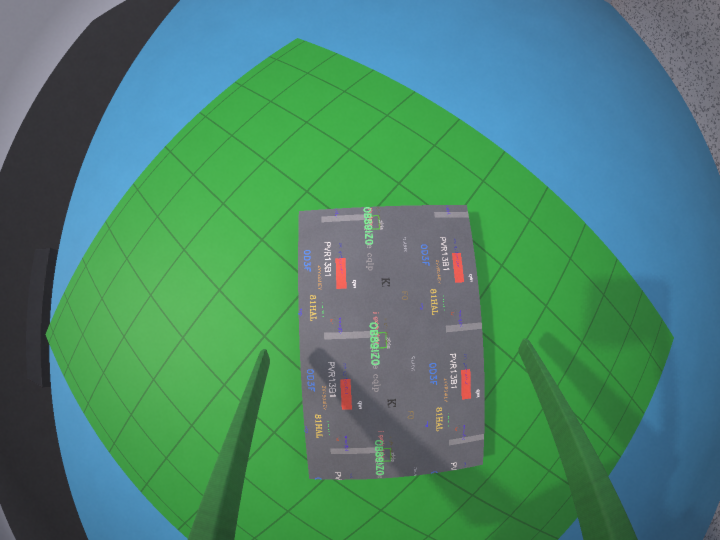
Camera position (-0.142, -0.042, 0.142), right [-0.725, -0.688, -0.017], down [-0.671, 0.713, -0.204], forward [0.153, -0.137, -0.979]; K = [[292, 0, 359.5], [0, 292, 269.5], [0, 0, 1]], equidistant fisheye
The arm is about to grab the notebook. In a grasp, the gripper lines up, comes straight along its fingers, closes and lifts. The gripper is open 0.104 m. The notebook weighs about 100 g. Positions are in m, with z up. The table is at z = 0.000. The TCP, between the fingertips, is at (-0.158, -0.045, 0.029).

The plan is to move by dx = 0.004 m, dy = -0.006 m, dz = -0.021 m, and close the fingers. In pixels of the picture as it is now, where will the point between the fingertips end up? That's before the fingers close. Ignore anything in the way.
(397, 334)

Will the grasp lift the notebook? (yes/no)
yes

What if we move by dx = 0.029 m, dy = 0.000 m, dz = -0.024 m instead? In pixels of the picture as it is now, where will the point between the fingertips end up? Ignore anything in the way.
(349, 308)

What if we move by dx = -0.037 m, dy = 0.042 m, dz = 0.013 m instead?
(397, 499)

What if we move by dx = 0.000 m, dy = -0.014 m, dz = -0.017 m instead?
(417, 327)

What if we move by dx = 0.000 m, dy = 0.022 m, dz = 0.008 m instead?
(360, 401)
